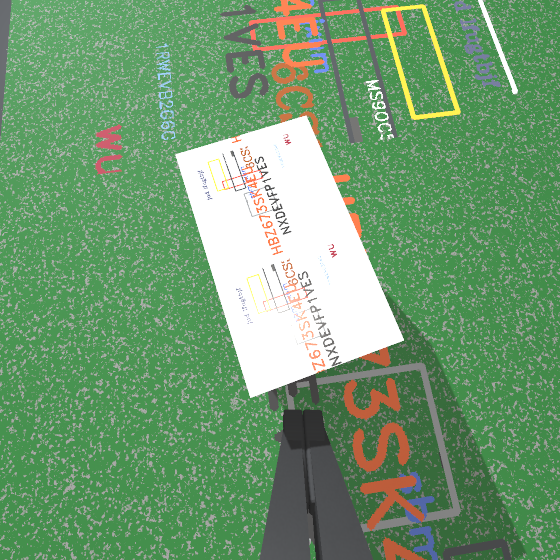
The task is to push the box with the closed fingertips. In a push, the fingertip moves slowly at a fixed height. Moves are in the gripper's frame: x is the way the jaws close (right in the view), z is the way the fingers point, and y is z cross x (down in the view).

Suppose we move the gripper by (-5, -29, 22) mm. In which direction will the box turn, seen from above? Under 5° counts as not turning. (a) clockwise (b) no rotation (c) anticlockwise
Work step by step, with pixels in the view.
The push goes from (302, 415) to (291, 333).
In the view, it goes mostly up.
The center of mass is at (280, 261).
The push's line passes through the center of mass.
Pushing up, through the center of mass, slides it with almost no turn.
Answer: b
